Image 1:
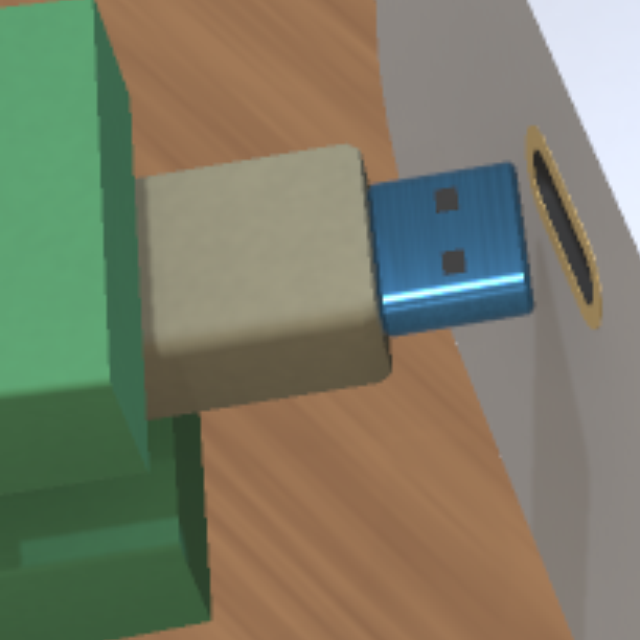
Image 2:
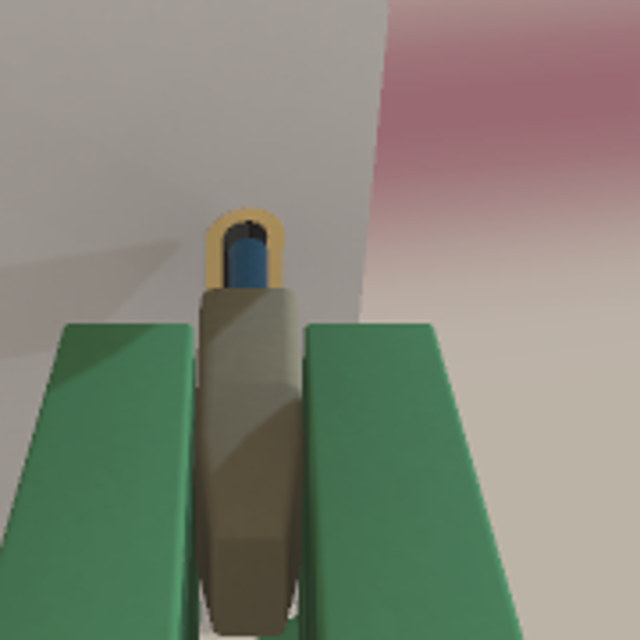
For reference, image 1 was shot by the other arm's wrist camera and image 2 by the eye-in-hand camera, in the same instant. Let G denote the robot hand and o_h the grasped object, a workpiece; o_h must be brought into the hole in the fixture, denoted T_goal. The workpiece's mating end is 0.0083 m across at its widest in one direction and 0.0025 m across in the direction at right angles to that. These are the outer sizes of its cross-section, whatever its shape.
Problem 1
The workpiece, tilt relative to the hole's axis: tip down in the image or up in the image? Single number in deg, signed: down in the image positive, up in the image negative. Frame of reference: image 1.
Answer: +4
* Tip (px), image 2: (248, 289)
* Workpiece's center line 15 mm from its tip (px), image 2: (248, 435)

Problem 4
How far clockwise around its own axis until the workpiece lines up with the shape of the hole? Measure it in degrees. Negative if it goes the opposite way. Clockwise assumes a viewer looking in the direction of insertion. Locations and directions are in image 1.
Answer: 0

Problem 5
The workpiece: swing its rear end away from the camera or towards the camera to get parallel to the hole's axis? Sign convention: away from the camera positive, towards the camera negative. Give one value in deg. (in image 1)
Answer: -15
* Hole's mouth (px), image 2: (244, 268)
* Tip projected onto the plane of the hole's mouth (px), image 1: (563, 227)
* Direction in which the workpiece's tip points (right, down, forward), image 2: [0.00, -0.54, 0.84]

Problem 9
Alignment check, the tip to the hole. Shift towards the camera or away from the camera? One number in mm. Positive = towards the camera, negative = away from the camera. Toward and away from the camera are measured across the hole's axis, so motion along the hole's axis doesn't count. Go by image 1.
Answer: 0.0
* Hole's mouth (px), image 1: (563, 226)
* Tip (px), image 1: (525, 236)
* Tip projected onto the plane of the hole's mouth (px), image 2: (244, 269)

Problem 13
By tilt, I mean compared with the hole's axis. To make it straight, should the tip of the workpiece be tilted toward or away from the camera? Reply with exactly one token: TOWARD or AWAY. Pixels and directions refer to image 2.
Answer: TOWARD
